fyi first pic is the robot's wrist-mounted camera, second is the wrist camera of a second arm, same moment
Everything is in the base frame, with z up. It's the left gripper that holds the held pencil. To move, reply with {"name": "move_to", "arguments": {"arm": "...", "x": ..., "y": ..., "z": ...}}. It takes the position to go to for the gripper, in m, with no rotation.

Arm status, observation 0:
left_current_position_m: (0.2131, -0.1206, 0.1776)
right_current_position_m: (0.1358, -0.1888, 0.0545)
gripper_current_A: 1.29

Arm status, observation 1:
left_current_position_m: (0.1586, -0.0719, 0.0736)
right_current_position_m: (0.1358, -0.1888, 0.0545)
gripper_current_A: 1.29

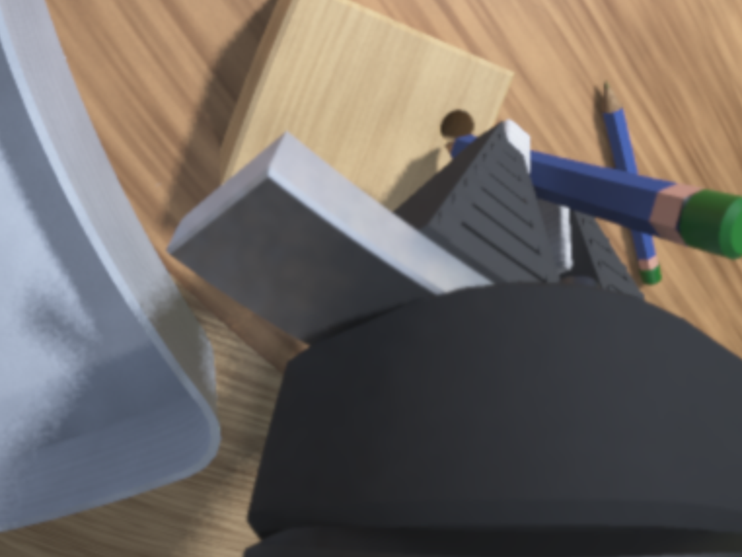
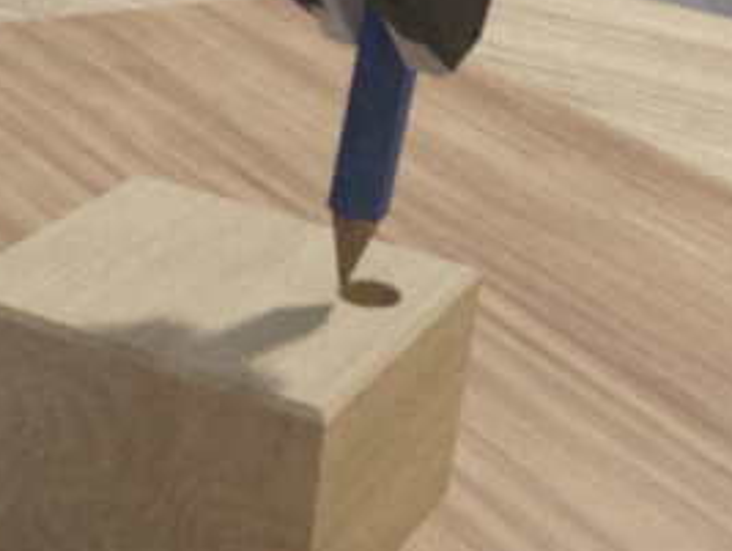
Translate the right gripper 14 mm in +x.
{"name": "move_to", "arguments": {"arm": "right", "x": 0.1498, "y": -0.1888, "z": 0.0545}}
